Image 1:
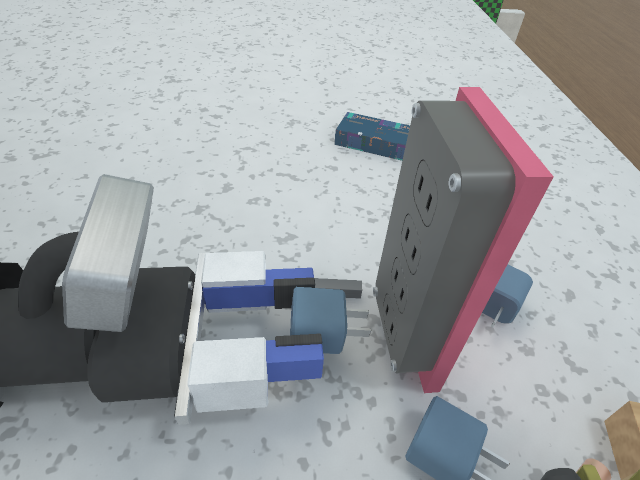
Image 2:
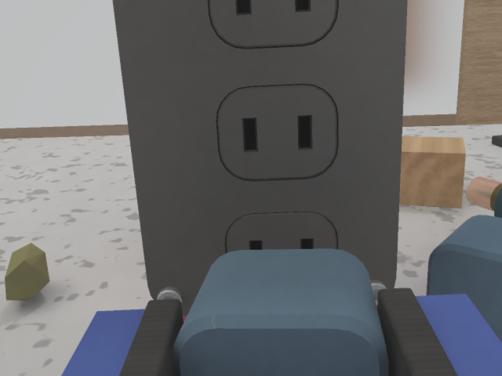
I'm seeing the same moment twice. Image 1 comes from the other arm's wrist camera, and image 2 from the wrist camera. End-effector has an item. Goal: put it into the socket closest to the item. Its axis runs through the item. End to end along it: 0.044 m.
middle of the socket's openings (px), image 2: [281, 254]
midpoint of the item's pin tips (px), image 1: [369, 323]
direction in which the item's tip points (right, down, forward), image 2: [0.12, -0.25, 0.96]
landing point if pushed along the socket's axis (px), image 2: [289, 255]
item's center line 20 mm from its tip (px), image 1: [334, 321]
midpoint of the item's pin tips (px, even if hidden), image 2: [291, 278]
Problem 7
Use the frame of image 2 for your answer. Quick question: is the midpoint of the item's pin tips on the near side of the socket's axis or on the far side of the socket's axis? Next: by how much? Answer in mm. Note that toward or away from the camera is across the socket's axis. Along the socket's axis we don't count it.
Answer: 0.4 mm to the far side
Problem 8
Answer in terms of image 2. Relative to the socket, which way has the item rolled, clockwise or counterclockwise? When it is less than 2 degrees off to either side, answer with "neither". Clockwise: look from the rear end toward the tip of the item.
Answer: neither
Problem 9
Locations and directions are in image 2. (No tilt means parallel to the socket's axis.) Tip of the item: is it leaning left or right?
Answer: Right.
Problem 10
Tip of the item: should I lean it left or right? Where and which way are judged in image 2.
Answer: Left.
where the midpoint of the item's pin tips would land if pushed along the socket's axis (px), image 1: [389, 322]
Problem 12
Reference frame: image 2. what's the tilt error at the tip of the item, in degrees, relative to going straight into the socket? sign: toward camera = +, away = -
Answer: -4°
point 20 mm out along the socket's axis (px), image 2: [284, 294]
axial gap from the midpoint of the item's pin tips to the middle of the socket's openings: 12.1 mm
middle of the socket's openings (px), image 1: [389, 319]
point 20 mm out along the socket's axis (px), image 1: [355, 321]
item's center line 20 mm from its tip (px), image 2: [287, 321]
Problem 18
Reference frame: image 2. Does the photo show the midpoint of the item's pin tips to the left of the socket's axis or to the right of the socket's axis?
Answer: right
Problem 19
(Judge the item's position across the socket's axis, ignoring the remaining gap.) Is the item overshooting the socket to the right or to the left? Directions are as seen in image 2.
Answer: right
